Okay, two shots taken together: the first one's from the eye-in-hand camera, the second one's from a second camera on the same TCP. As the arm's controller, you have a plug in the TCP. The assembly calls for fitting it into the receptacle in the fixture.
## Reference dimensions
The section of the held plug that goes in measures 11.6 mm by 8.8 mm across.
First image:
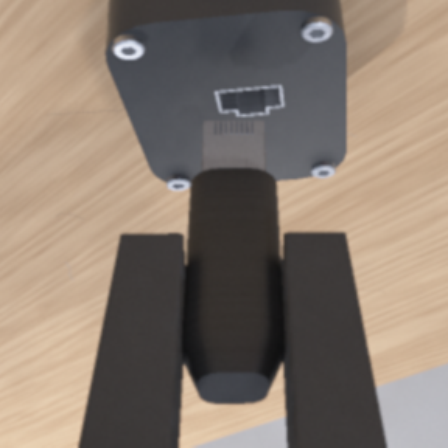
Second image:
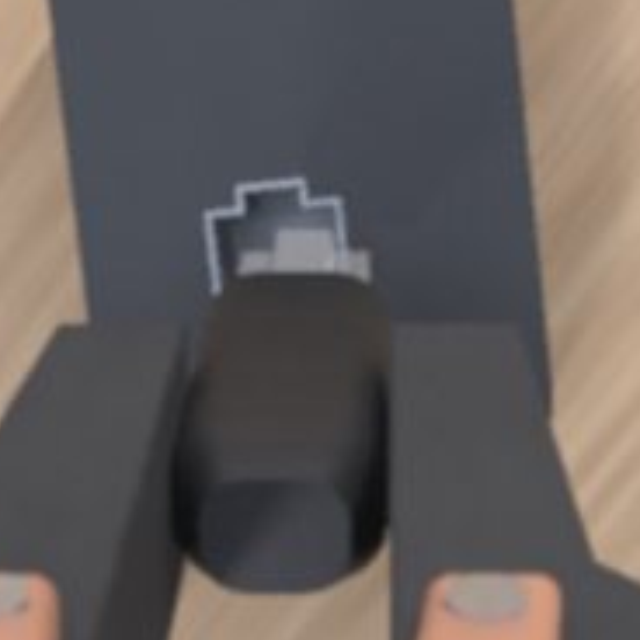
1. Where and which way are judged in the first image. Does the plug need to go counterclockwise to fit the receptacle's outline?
Yes
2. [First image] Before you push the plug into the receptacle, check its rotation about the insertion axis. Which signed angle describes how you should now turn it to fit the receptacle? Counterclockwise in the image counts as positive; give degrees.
+7°
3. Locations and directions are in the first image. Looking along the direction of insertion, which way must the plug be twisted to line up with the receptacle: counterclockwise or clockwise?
counterclockwise
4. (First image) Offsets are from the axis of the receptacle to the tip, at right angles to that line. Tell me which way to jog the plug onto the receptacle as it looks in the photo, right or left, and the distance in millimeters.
Right, 3.5 millimeters
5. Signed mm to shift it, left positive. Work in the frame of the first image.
-3.5 mm
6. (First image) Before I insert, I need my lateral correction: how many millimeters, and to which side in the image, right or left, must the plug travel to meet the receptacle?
3.5 mm, right
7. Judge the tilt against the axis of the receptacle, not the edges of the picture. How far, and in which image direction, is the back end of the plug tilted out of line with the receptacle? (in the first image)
2° to the left
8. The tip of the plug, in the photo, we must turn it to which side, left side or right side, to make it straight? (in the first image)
left
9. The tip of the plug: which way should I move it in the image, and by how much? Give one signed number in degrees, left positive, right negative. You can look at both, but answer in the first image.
2°
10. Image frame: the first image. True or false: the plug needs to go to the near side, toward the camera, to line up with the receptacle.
False
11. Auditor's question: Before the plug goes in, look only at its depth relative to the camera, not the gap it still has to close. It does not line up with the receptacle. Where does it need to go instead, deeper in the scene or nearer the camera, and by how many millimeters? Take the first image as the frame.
Deeper in the scene, 3.2 mm
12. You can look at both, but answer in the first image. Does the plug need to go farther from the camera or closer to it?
Farther from the camera, by 3.2 mm.
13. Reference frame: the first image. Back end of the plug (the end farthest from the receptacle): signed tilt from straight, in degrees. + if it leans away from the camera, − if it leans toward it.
-16°
